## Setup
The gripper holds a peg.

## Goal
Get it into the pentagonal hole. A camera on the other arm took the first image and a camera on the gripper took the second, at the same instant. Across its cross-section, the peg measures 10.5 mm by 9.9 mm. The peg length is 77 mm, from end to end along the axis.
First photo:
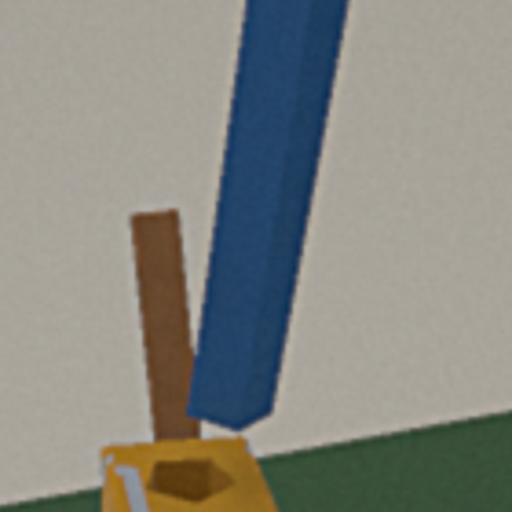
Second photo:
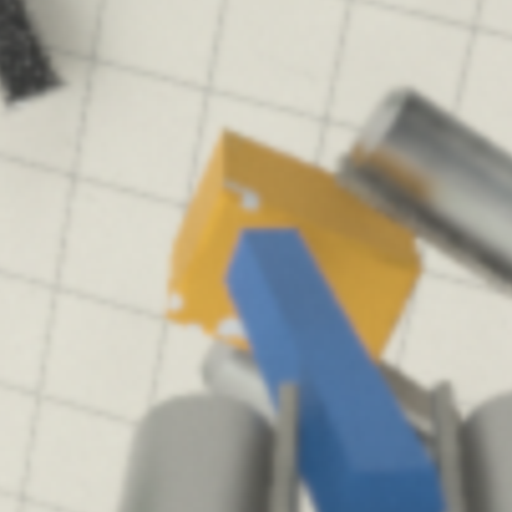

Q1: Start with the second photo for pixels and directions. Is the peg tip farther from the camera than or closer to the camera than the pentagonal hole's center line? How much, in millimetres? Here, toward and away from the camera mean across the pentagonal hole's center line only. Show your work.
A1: The second photo: leading end at (268, 265), pentagonal hole at (272, 287)
The first photo: leading end at (226, 407), pentagonal hole at (189, 479)
Let g be the gap along the axis, d the offset away from the second photo's camera, and s the offset to the right in the second photo
s ≈ -0.3 mm
In the second photo it looks -2.6 mm out along the axis: 0.34 g + 0.94 d = -2.6
In the first photo it looks 8.4 mm out along the axis: 0.86 g - 0.3 d - 0.4 s = 8.4
Solving: g = 7.7 mm, d = -5.5 mm
So: 5.5 mm closer
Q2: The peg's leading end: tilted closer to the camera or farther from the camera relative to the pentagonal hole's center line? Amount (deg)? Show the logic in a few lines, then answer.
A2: Leading end at (268, 265)
50 mm back along its center line: (337, 408)
If it were straight, that would be at (278, 440)
The difference has a component of 27.0 px closer to the camera
At about 9.93 px/mm, that's 27.0 / 9.93 = 2.7 mm
Its back end leans asin(2.7 / 50) = 3° that way, so its leading end points farther from the camera
So: 3° farther
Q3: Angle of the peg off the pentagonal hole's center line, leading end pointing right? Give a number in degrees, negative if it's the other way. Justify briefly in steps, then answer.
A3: Leading end at (268, 265)
50 mm back along its center line: (337, 408)
If it were straight, that would be at (278, 440)
The difference has a component of 60.9 px right
At about 10.84 px/mm, that's 60.9 / 10.84 = 5.6 mm
Its back end leans asin(5.6 / 50) = 6° that way, so its leading end points left
So: -6
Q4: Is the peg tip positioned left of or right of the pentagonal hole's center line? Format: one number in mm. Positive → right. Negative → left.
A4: -0.3
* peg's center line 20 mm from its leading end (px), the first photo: (252, 248)
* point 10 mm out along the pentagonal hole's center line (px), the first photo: (190, 402)
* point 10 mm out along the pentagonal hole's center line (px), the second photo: (274, 315)
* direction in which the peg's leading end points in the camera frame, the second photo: [-0.17, -0.28, 0.95]
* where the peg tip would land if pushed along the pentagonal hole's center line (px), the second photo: (267, 245)
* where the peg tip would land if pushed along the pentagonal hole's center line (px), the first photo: (224, 464)
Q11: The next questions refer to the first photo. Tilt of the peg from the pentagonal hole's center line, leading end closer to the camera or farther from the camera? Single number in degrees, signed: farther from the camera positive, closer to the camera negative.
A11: +3
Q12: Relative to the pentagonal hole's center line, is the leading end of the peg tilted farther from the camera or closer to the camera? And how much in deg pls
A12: 3° farther
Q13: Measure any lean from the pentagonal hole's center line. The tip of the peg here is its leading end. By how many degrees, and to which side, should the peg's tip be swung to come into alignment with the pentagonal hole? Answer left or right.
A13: 6 degrees, right
